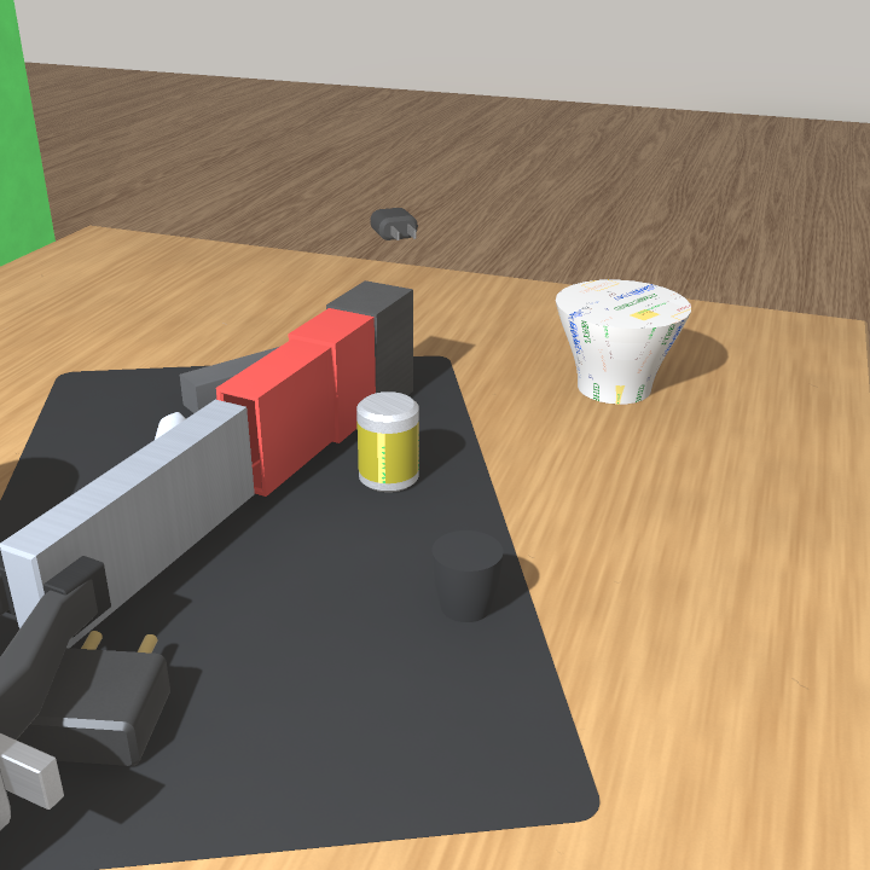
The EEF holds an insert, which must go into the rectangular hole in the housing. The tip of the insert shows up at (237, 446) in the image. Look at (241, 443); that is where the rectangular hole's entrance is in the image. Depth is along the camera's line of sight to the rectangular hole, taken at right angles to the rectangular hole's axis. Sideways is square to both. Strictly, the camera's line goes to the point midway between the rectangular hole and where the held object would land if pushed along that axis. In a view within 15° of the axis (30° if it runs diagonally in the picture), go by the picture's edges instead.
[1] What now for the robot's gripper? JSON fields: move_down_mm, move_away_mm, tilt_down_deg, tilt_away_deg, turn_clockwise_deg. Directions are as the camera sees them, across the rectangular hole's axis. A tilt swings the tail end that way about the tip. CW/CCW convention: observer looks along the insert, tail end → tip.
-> {"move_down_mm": 0.0, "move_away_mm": -0.1, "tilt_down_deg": 0, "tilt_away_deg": 0, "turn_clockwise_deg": 0}
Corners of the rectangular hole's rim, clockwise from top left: (221, 394), (253, 402), (260, 490), (230, 481)
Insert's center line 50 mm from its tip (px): (157, 505)
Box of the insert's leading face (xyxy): [219, 401, 253, 489]
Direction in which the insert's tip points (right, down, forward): [0.43, -0.43, 0.79]
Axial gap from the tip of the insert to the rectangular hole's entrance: 3.0 mm
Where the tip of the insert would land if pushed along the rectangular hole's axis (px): (241, 443)
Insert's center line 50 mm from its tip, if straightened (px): (157, 505)
